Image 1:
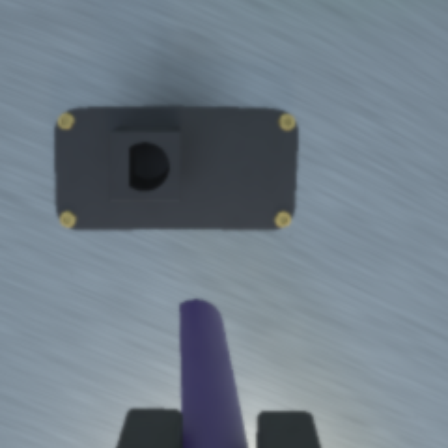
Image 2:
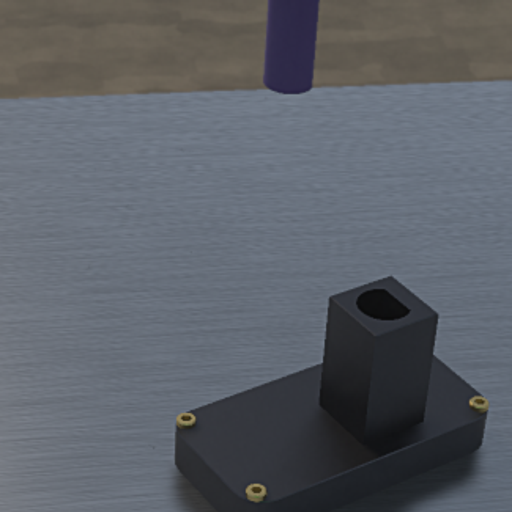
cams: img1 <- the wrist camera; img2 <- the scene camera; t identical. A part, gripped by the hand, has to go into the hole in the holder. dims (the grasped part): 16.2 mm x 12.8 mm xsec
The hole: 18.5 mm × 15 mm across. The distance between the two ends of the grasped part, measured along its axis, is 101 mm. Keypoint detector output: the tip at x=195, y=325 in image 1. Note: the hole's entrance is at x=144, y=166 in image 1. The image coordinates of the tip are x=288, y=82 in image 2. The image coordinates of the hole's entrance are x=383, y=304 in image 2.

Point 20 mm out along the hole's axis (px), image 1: x=142, y=173
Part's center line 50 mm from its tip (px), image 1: x=201, y=396
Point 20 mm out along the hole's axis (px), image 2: x=389, y=254
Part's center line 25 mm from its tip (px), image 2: x=293, y=10
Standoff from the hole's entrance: 69 mm
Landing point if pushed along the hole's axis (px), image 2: x=275, y=261
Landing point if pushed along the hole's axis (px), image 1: x=190, y=268
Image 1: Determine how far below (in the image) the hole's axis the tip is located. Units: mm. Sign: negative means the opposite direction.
39
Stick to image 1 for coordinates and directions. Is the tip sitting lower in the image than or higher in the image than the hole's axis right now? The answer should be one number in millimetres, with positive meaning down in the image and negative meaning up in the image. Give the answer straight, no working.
39
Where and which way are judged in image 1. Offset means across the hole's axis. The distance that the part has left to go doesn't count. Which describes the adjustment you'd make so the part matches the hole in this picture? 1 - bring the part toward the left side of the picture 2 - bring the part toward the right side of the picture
1
